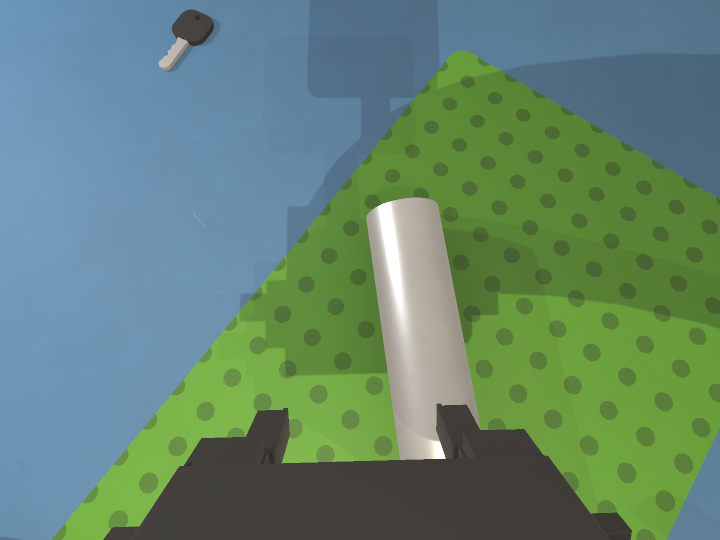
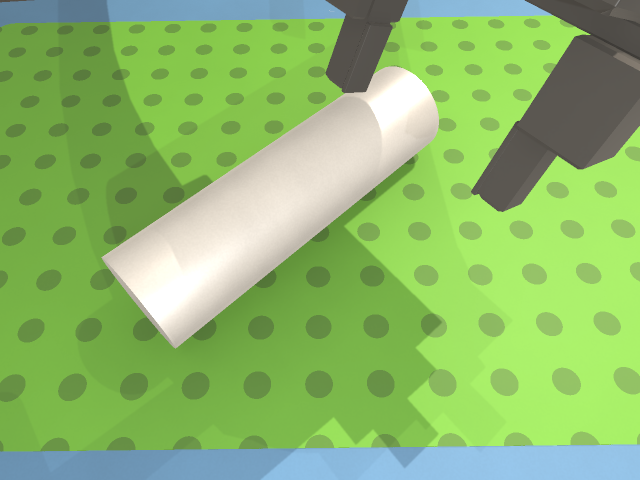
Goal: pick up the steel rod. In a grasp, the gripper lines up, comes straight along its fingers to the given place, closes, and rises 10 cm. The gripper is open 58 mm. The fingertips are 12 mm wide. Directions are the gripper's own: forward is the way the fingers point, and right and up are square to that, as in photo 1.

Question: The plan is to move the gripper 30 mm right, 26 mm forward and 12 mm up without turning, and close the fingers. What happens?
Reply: It slips out of the fingers as they lift.

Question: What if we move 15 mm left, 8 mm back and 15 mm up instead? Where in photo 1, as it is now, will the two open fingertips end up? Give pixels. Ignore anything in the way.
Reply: (241, 397) and (400, 392)

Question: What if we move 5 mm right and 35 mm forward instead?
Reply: (312, 376) and (430, 373)

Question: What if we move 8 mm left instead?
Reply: (267, 421) and (414, 417)

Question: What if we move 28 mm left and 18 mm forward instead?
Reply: (234, 397) and (365, 393)
